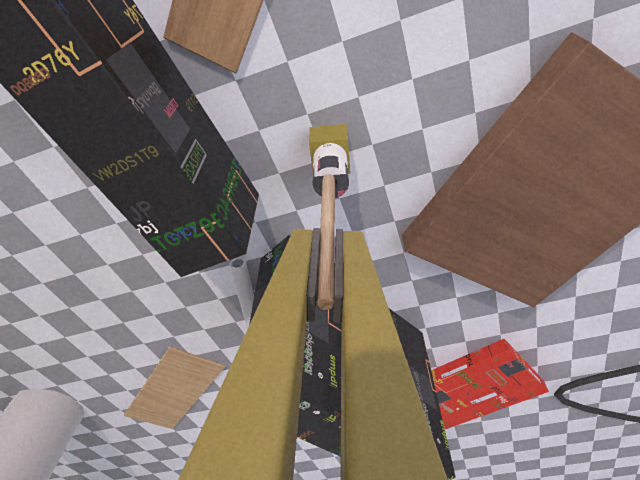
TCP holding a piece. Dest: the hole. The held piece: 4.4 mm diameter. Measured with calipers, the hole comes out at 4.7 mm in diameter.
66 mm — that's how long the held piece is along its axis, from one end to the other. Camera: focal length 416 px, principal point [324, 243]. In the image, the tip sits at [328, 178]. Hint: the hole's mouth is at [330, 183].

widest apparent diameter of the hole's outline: 12 px
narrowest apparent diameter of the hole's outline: 11 px
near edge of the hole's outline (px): [330, 178]
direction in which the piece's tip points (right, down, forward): [0.02, -0.58, 0.81]
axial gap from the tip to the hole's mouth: 2 mm
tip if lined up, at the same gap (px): [330, 185]
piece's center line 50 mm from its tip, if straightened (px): [330, 272]
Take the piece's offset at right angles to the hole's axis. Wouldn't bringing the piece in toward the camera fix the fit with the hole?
No
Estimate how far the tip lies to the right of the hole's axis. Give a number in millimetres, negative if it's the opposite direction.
-1
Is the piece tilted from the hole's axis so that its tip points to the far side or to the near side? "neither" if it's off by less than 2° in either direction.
far side
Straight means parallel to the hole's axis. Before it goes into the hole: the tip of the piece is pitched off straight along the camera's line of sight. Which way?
Away from the lens
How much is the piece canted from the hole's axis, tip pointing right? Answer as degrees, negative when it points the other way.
1
